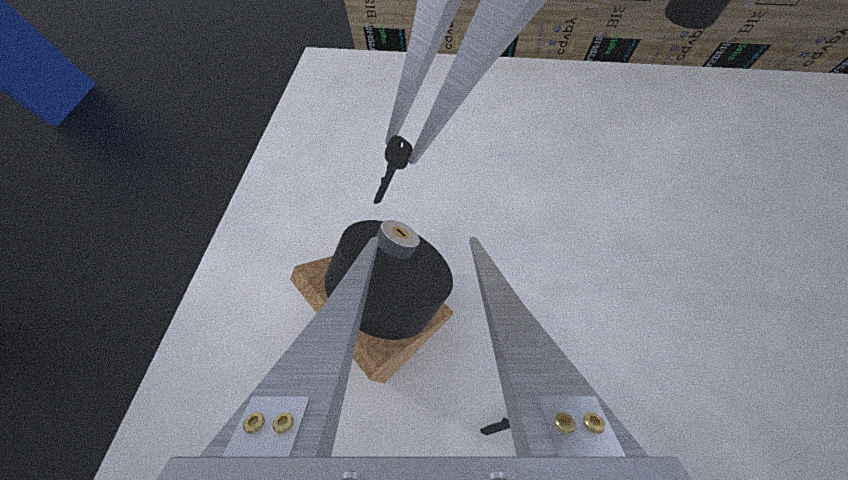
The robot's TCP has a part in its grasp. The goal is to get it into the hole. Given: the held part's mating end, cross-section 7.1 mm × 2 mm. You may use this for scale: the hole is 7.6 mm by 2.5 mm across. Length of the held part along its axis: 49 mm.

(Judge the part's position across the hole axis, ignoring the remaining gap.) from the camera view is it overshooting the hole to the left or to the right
to the left
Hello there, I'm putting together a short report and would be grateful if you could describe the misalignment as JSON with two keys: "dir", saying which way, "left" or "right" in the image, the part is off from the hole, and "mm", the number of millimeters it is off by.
{"dir": "left", "mm": 24.8}
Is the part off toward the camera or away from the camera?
away from the camera
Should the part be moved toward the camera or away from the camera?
toward the camera
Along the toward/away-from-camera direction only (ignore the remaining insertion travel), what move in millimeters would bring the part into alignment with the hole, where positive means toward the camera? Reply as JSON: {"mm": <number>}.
{"mm": 16.0}
